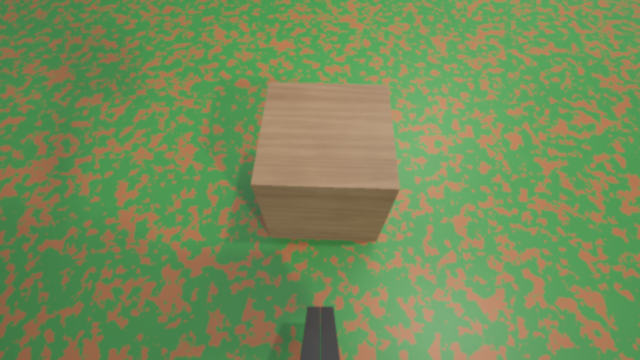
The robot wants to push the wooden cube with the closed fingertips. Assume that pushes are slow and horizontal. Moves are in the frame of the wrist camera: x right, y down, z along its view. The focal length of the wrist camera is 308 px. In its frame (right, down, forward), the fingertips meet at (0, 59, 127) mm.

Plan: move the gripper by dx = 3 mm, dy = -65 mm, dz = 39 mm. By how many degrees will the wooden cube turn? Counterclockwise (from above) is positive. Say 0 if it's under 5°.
0

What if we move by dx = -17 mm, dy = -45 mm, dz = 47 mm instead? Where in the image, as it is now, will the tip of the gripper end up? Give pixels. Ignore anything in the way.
(290, 204)

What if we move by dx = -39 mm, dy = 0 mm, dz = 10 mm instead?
(231, 311)

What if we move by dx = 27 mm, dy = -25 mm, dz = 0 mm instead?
(386, 260)

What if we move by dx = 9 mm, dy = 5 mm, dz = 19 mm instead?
(338, 314)

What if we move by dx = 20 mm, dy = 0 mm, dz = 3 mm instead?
(368, 319)
